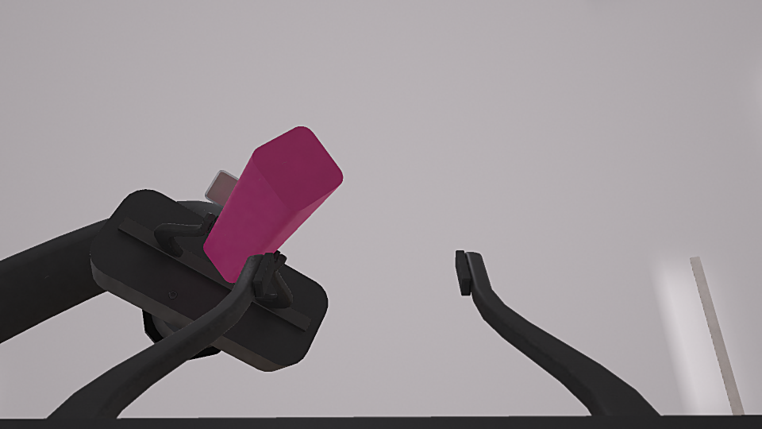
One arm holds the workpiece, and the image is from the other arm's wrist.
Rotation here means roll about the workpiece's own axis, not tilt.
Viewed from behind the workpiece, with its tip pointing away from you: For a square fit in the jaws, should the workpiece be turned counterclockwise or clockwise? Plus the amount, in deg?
25.1° clockwise

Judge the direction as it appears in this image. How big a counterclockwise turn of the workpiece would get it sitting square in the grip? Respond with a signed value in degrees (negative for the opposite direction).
25.1

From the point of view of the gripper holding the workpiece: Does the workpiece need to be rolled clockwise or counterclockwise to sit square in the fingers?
Clockwise

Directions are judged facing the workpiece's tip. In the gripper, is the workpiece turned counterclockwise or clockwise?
Clockwise
